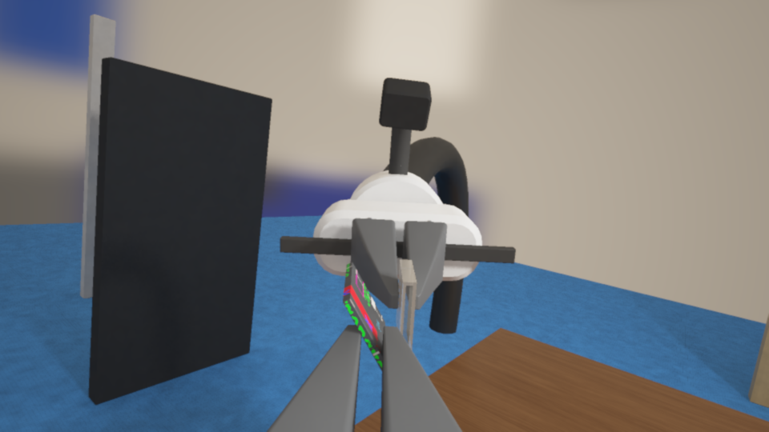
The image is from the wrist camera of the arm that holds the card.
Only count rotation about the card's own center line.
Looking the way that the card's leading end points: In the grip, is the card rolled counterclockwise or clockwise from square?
counterclockwise
